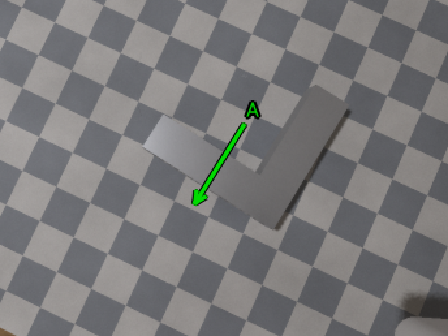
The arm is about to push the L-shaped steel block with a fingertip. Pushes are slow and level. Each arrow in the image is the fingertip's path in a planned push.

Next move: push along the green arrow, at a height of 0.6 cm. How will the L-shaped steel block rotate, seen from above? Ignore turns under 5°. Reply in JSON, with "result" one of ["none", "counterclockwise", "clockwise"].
{"result": "counterclockwise"}
